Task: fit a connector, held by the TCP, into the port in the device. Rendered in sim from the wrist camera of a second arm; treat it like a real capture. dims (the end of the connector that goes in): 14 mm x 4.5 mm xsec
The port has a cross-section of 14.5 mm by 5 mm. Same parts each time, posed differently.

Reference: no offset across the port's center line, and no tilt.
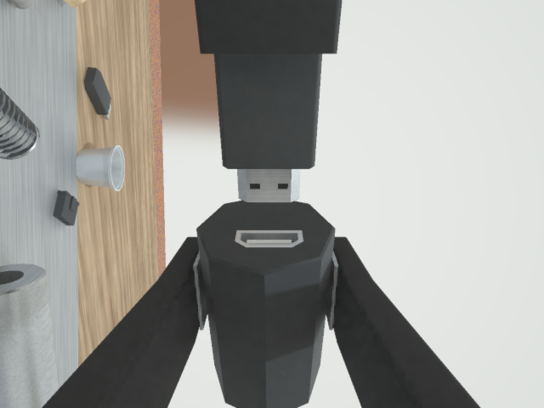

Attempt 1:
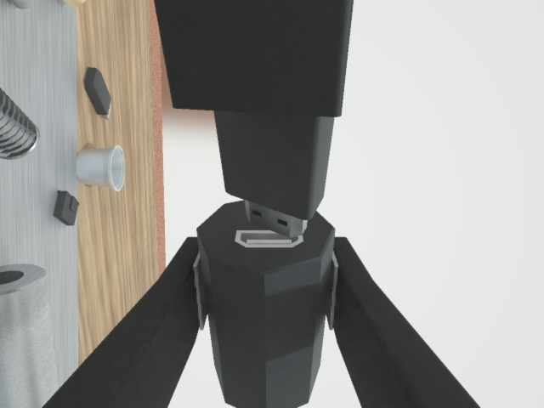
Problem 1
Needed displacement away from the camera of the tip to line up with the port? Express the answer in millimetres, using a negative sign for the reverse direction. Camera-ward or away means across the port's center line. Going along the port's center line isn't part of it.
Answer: +4.4
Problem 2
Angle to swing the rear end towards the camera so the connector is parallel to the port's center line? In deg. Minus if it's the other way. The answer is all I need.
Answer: -15.1
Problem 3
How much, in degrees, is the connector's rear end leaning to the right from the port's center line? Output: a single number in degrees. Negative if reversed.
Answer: -0.5
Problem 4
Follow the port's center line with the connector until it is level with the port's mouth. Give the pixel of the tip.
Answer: (274, 249)

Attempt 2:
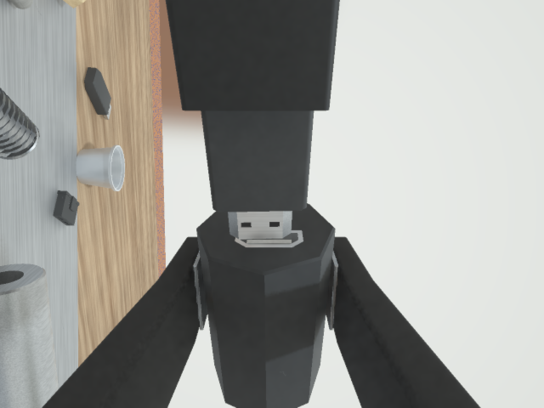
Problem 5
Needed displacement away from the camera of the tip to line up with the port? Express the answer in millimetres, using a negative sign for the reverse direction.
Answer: +4.3
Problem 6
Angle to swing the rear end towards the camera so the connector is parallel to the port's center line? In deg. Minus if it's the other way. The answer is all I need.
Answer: -5.6
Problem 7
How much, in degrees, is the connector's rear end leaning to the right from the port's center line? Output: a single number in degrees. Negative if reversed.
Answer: 0.0
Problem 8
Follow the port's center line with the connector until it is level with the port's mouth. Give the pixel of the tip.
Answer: (260, 249)

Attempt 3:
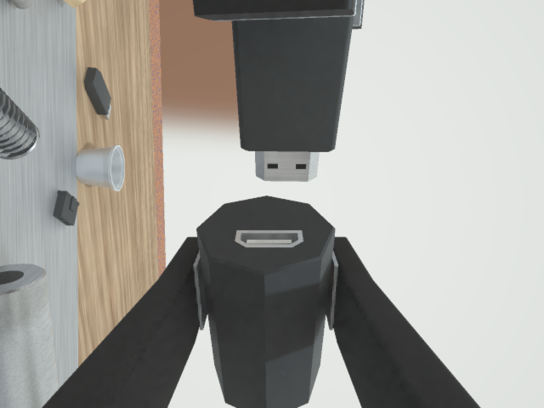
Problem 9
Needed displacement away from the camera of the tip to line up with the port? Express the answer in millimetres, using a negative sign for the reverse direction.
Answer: -2.2
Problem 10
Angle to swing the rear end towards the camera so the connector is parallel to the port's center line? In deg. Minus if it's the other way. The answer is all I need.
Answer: -11.4
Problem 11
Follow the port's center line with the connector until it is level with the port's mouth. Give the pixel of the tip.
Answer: (284, 234)

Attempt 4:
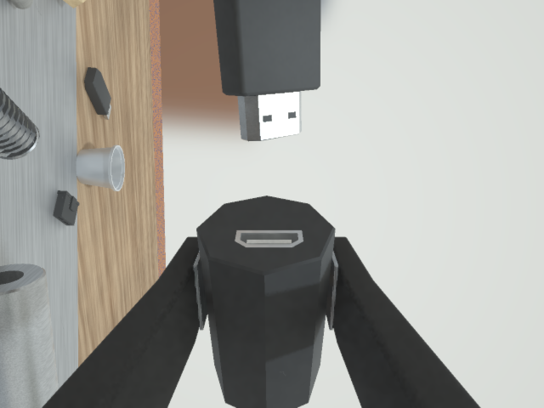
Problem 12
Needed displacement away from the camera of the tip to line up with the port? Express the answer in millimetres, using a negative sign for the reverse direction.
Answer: -1.4
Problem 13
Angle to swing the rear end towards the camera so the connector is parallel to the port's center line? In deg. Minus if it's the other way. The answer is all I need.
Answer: +7.1
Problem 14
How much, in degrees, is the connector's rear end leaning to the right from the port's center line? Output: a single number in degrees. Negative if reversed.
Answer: -2.8
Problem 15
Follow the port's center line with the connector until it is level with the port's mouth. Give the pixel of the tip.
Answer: (274, 235)

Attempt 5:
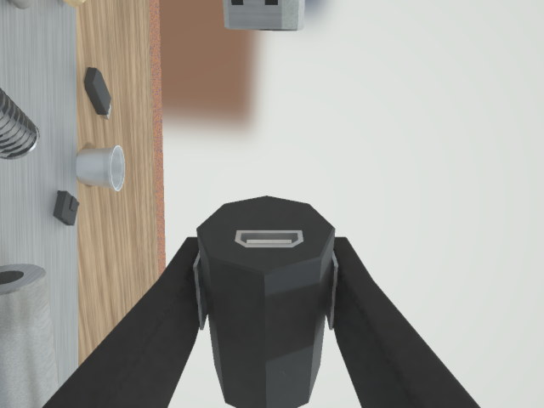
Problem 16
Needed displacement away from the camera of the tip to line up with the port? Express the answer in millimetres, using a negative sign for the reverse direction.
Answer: +3.4
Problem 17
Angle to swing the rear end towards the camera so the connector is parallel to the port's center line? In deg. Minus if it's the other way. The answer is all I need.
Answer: -2.3
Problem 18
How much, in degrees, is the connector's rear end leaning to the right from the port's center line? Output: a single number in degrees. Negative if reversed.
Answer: -0.1
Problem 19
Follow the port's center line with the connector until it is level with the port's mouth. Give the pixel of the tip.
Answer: (263, 247)

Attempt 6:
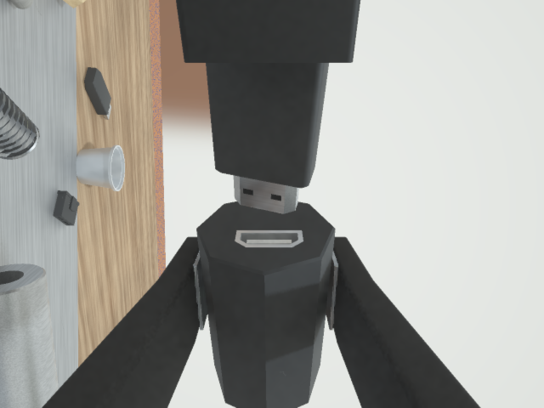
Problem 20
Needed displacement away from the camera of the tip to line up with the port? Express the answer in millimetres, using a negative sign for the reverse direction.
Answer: +3.3
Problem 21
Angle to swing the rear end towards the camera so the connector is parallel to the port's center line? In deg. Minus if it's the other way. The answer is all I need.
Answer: -9.9
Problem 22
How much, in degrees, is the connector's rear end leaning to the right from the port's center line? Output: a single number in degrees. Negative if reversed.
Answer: +1.7
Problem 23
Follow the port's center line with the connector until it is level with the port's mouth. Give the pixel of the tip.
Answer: (265, 246)

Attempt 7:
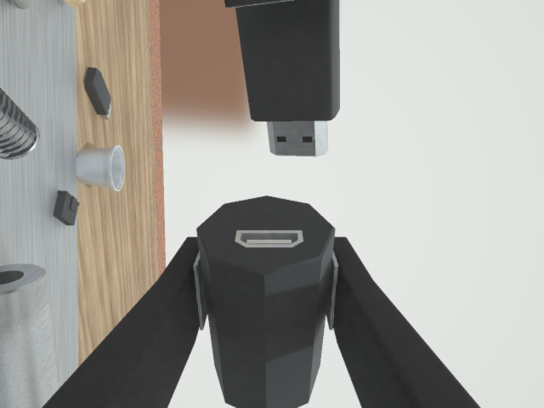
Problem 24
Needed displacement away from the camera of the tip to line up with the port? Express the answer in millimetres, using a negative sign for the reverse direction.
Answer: -8.7
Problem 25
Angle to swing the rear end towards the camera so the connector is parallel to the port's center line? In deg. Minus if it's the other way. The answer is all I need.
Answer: -1.2
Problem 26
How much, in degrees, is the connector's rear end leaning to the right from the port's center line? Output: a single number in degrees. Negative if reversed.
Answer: -6.0
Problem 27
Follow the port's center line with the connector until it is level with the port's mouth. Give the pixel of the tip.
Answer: (295, 220)
